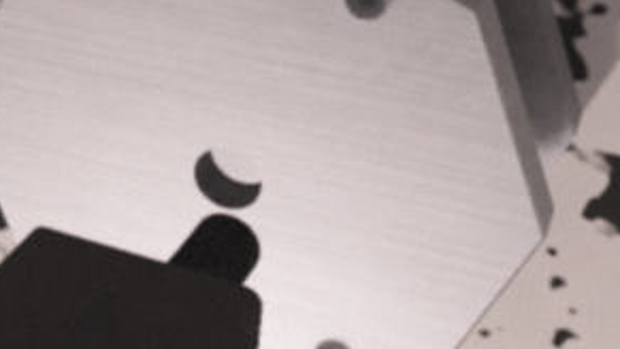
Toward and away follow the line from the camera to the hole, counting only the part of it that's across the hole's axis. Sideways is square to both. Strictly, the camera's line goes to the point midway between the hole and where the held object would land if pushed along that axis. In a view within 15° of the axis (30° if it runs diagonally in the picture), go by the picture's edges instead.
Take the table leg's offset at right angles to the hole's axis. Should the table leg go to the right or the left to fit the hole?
It should go to the left.
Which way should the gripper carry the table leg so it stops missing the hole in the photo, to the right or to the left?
It should carry it to the left.
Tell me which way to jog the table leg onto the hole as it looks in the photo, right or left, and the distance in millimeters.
Left, 4.0 millimeters
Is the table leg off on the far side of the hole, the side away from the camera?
No
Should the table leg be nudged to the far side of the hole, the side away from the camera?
Yes
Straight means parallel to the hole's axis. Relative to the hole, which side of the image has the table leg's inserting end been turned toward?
Right
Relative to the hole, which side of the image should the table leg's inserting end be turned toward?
Left
